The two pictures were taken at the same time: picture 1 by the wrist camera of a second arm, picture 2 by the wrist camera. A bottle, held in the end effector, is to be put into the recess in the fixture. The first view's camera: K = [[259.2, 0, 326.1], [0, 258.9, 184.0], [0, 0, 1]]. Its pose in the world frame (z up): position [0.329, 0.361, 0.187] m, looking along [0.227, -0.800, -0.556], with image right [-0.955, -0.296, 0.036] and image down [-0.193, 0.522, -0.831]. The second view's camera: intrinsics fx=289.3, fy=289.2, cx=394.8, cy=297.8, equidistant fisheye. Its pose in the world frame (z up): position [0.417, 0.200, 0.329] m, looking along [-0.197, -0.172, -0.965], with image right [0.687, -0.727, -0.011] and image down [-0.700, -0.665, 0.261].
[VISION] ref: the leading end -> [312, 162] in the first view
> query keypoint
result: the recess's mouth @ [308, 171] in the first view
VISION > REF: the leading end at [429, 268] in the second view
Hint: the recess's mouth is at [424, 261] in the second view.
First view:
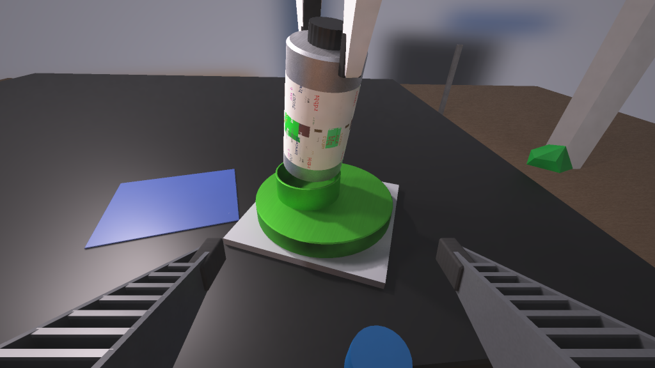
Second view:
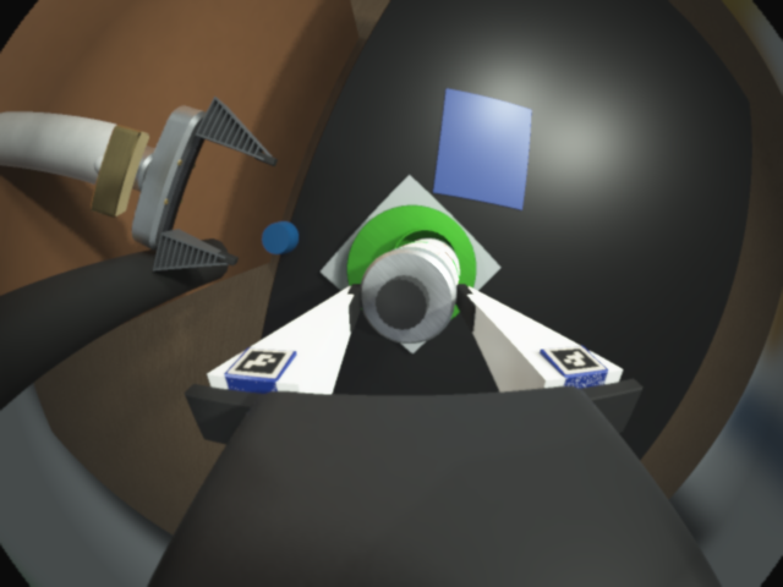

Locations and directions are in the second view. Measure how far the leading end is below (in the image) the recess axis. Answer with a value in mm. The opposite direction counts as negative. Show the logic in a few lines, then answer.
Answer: Leading end at [429, 268], recess at [424, 261]
Gap along the axis ≈ 6.2 mm
Pushed straight in, it lands at [428, 267]
Its miss has a component of 6.0 px down in the image
Scale that way ≈ 1.03 px/mm
Offset = 6.0 / 1.03 = 5.8 mm
Answer: 5.8

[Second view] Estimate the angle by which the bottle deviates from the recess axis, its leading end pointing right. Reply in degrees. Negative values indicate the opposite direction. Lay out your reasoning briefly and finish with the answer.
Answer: Leading end at [429, 268]
50 mm back along its center line: [421, 279]
If it were straight, that would be at [435, 279]
The difference has a component of 14.5 px left
At about 1.29 px/mm, that's 14.5 / 1.29 = 11.2 mm
Its rear end leans asin(11.2 / 50) = 13° that way, so its leading end points right
Answer: 13

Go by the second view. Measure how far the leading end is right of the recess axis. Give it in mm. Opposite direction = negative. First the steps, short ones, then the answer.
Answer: Leading end at [429, 268], recess at [424, 261]
Gap along the axis ≈ 6.2 mm
Pushed straight in, it lands at [428, 267]
Its miss has a component of 3.6 px right
Scale that way ≈ 1.04 px/mm
Offset = 3.6 / 1.04 = 3.5 mm
Answer: 3.5
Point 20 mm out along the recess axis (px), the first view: [308, 152]
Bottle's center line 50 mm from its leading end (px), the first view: [318, 118]
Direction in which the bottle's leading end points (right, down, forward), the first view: [-0.14, 0.69, 0.71]
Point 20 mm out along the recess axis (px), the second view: [427, 264]
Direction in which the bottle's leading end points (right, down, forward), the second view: [0.24, -0.26, 0.94]
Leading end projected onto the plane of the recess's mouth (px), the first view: [312, 168]

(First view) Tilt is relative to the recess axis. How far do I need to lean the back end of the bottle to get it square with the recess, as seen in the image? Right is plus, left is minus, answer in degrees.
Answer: -5°

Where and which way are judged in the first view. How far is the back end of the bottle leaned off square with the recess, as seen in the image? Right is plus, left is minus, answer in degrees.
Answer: 5°

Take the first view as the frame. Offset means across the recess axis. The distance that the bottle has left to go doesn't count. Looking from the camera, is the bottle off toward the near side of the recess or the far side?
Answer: Far side

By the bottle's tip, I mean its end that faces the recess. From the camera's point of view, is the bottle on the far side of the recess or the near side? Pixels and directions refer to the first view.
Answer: The far side
